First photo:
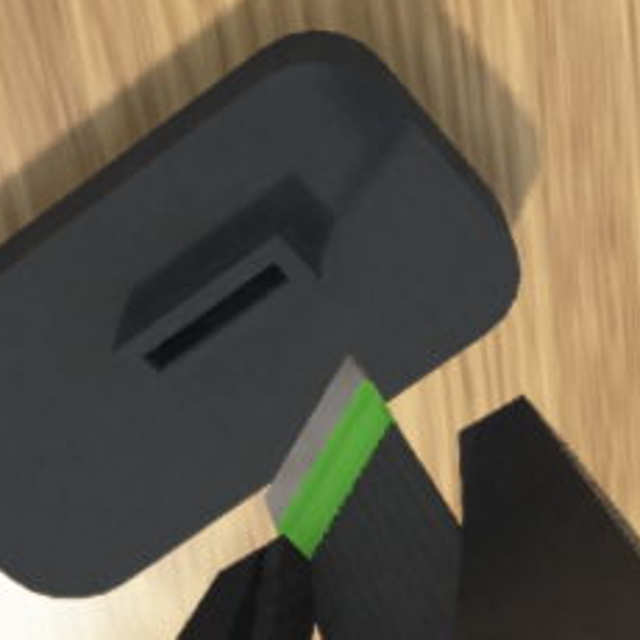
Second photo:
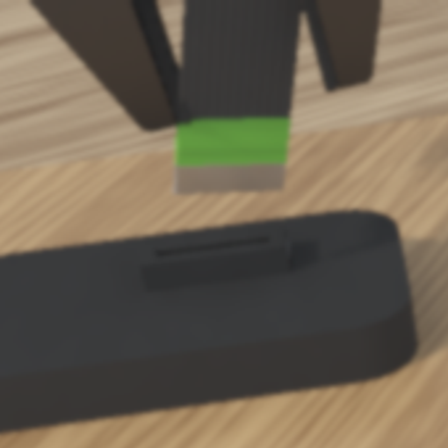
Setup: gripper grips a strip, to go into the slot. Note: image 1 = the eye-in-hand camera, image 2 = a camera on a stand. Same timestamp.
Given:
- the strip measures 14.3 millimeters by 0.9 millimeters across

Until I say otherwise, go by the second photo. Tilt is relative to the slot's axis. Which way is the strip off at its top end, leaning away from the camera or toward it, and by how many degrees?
Toward the camera, 8°
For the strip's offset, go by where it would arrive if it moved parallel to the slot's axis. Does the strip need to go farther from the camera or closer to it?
Farther from the camera, by 8.7 mm.
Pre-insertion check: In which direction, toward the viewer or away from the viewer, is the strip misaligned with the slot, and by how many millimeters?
Toward the viewer, 8.7 mm
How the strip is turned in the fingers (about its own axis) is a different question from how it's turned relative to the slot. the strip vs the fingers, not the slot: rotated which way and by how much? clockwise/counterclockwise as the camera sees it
counterclockwise, 17°
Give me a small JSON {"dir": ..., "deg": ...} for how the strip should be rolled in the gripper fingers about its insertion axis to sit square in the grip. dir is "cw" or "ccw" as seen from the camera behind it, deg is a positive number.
{"dir": "cw", "deg": 17}
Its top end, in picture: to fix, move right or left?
left
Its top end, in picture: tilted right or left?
right
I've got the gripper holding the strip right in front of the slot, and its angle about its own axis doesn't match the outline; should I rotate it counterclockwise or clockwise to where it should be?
Rotate it 18° clockwise.
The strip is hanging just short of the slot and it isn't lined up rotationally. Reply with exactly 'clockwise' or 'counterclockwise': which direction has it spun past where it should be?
counterclockwise
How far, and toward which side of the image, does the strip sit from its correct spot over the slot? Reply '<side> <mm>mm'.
right 3.6mm
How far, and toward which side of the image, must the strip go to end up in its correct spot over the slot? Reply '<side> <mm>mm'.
left 3.6mm
